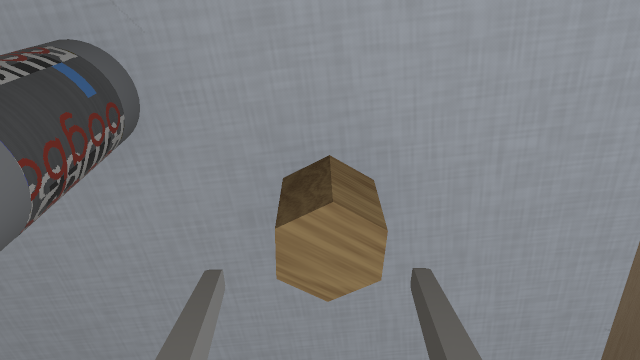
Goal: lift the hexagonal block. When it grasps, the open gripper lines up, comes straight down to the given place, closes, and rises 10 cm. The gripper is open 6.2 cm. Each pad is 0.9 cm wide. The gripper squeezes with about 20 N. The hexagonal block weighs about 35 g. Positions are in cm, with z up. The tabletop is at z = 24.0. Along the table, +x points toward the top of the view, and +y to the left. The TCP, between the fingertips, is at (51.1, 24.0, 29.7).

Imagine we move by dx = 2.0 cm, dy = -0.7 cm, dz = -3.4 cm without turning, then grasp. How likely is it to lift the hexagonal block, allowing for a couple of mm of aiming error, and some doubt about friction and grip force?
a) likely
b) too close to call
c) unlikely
c

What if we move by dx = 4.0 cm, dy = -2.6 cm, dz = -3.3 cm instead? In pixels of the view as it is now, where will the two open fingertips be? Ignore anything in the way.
(302, 128) and (476, 128)

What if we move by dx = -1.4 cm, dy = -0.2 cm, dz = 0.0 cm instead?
(233, 307) and (411, 306)

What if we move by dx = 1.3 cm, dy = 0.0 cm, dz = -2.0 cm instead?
(231, 212) and (403, 211)

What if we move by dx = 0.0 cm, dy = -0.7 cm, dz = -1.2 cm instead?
(249, 254) and (423, 253)
